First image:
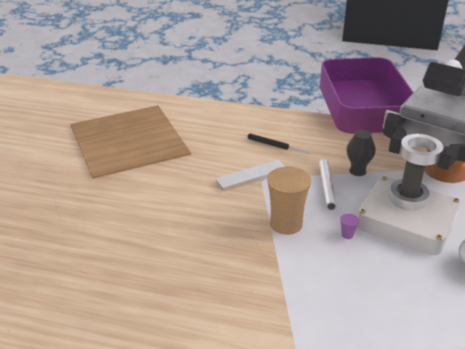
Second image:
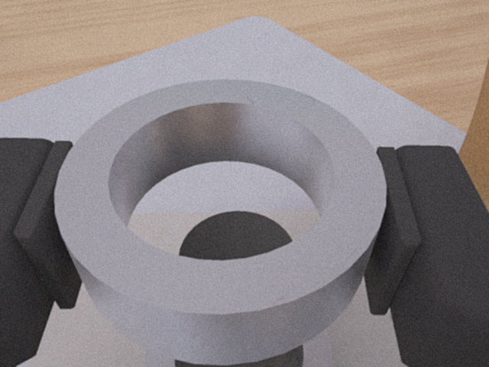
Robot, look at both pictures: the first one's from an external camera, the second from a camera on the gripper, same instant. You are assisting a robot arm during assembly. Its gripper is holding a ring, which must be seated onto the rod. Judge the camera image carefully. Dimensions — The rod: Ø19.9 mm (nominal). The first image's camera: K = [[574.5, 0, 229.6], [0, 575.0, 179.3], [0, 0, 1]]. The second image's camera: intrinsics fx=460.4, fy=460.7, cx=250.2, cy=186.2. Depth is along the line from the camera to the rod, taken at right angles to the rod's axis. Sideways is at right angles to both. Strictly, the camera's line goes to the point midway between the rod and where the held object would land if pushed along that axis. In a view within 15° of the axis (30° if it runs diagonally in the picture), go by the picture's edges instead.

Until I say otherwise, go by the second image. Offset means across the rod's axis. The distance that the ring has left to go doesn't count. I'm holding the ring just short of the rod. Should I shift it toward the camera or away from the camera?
I should shift it away from the camera.

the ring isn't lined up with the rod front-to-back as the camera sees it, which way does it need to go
back, away from the camera

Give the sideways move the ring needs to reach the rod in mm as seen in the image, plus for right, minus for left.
+1.8 mm

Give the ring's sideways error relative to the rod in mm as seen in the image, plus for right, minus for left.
-1.8 mm

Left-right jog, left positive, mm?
-1.8 mm
